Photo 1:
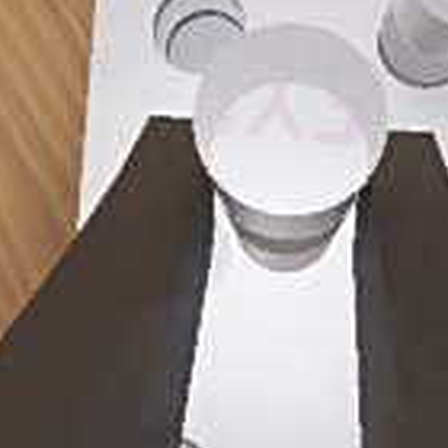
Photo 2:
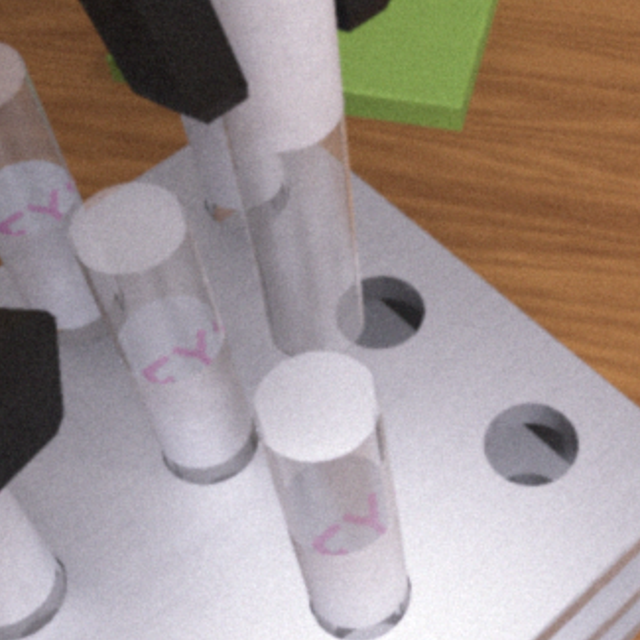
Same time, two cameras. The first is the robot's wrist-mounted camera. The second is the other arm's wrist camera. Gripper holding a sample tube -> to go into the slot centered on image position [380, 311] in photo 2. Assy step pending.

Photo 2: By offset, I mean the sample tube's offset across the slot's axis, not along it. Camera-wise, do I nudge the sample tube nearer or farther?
farther

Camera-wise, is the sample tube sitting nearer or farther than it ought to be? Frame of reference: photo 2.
nearer

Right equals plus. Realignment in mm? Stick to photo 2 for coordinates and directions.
9.1 mm

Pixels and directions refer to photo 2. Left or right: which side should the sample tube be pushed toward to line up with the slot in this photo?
right

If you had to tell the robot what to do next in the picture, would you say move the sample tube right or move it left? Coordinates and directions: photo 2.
I'd say move it right.

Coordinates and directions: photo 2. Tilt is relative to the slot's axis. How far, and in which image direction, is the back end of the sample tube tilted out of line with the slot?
2° to the right

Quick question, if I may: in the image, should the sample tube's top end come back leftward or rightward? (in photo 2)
It should come back 2° leftward.

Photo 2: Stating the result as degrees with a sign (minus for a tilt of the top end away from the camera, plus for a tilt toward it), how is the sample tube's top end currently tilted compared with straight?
+2°

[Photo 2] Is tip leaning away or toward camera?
away
